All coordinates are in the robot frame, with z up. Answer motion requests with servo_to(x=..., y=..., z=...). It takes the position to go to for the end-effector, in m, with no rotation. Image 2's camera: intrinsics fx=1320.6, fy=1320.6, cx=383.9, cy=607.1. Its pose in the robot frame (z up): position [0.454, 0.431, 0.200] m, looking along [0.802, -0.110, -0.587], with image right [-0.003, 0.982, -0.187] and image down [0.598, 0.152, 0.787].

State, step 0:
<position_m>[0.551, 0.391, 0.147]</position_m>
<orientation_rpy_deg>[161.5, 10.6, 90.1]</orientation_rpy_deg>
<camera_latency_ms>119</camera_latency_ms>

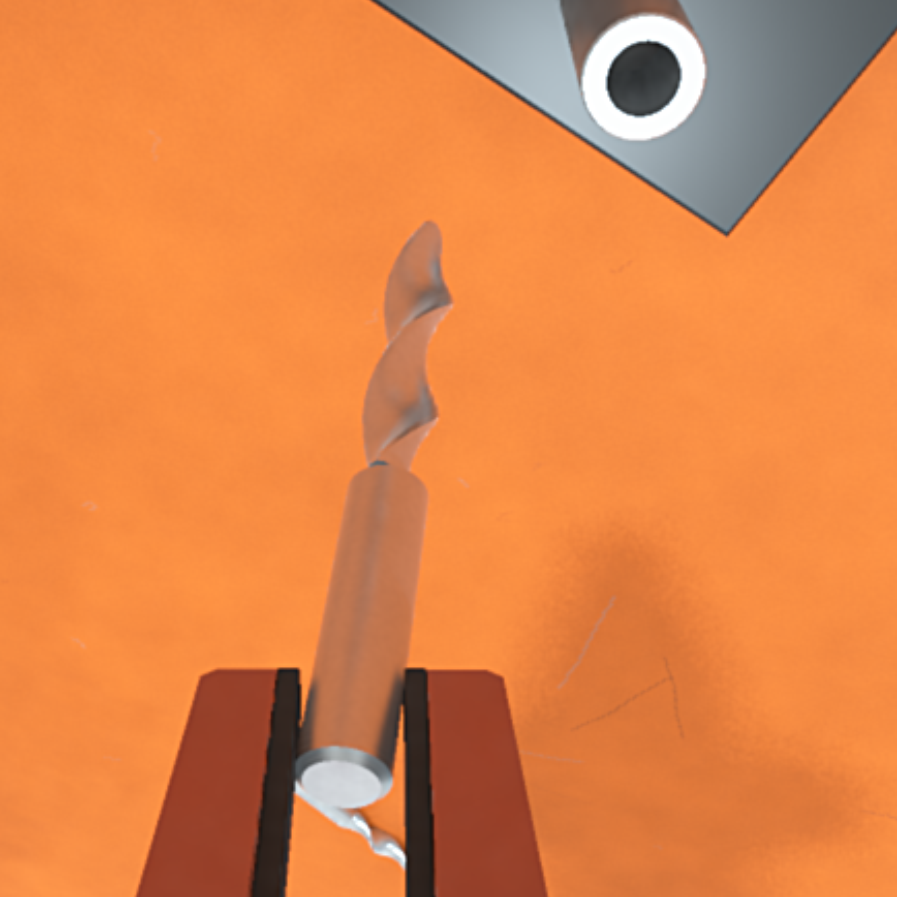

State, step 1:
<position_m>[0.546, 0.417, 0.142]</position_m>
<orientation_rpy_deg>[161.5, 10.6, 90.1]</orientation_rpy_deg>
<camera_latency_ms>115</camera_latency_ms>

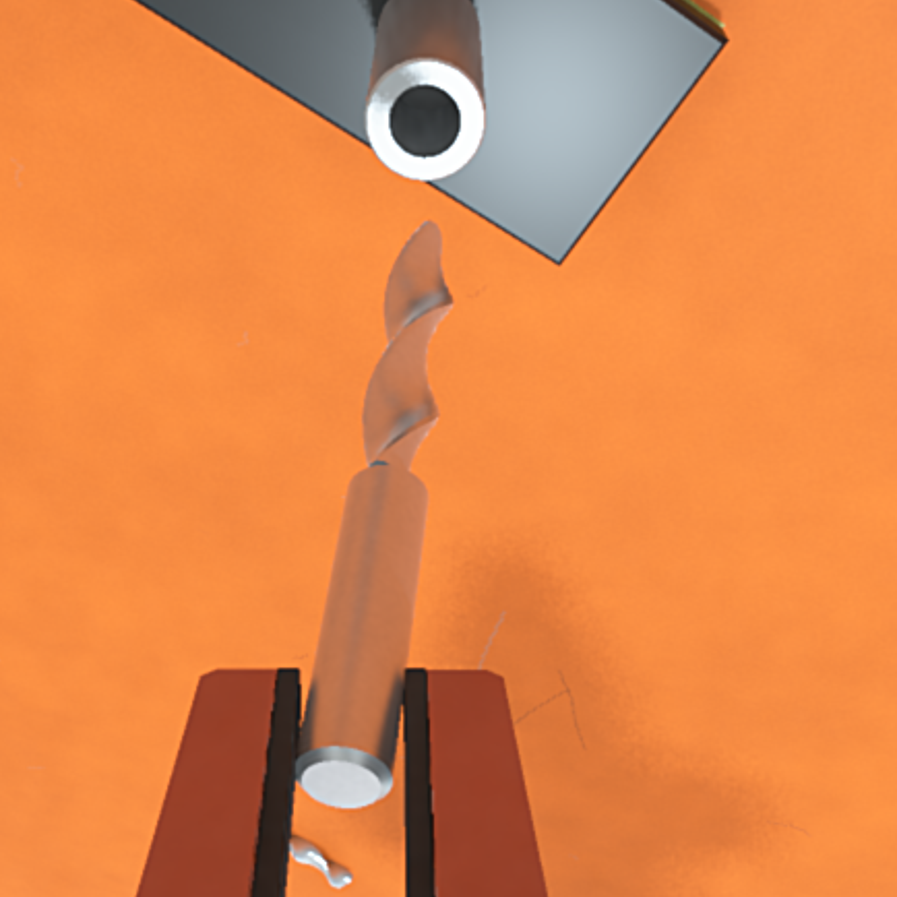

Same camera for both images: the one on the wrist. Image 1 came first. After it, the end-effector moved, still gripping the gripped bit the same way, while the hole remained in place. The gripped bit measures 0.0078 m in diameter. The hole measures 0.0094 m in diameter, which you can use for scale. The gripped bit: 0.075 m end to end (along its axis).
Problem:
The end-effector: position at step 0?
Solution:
[0.551, 0.391, 0.147]

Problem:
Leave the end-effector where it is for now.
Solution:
servo_to(x=0.546, y=0.417, z=0.142)
